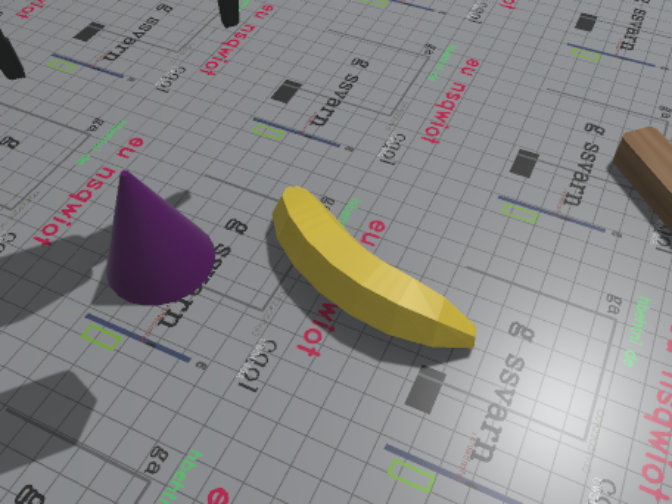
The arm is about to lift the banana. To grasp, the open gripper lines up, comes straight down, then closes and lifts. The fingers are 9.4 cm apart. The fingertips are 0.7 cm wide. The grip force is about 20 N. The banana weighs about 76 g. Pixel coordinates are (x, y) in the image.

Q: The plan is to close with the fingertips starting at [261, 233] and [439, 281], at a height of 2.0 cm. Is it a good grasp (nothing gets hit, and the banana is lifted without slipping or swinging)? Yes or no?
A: No
